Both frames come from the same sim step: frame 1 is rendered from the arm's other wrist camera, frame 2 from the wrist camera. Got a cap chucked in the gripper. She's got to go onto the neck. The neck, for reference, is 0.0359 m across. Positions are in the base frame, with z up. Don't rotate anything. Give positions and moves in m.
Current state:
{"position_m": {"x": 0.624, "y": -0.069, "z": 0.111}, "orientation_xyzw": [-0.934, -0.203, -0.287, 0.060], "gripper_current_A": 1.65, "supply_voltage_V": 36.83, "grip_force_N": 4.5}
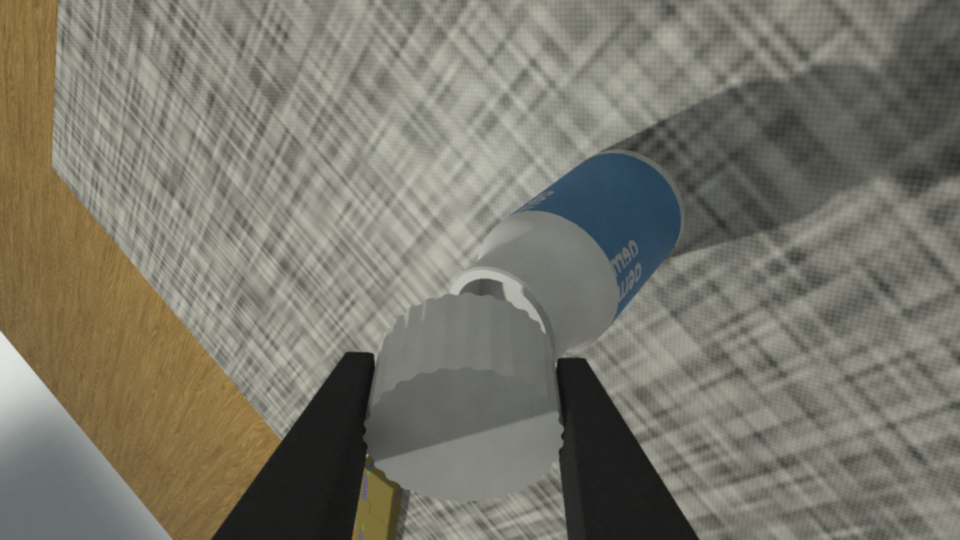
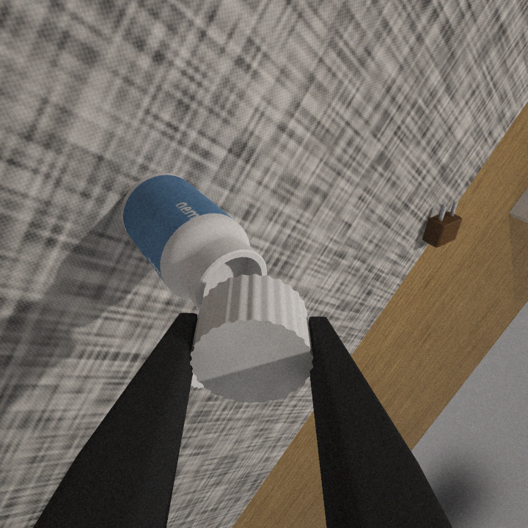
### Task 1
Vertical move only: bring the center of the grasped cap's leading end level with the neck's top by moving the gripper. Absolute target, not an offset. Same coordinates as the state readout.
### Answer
{"x": 0.624, "y": -0.069, "z": 0.092}
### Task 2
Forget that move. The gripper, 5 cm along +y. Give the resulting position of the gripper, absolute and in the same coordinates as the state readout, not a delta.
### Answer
{"x": 0.624, "y": -0.019, "z": 0.111}
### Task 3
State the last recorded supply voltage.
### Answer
36.83 V
